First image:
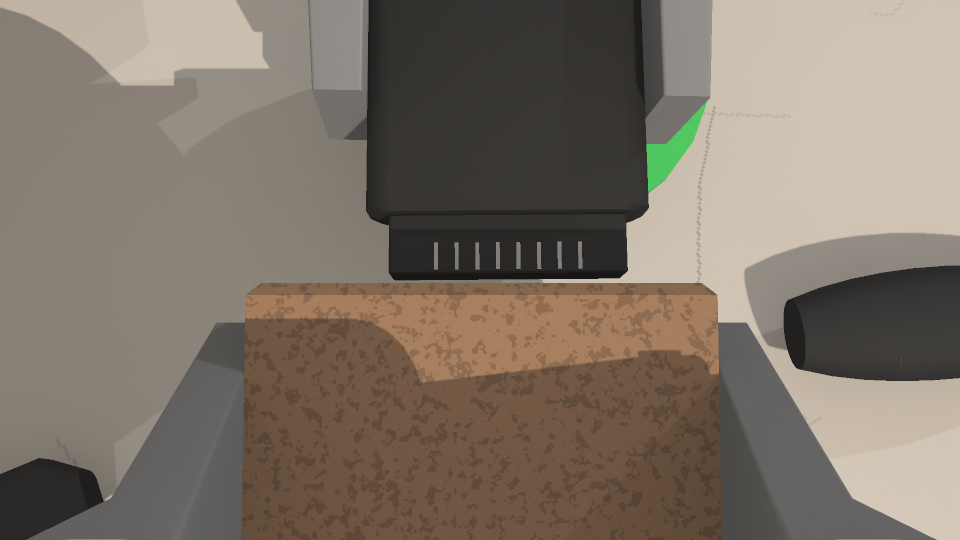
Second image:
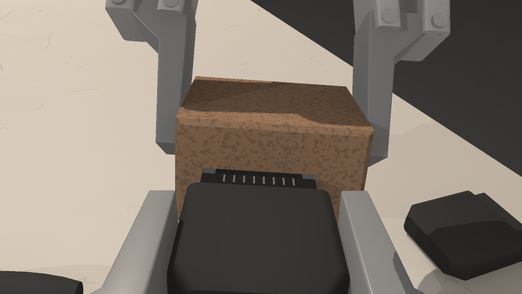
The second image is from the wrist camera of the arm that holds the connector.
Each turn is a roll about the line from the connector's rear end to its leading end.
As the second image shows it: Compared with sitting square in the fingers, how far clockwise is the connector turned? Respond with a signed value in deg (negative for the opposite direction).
4

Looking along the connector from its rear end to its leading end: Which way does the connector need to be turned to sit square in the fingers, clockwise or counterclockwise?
Counterclockwise

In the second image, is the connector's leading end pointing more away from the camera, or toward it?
Away

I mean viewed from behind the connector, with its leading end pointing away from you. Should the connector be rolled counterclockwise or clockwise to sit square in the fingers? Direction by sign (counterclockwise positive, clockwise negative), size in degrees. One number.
4
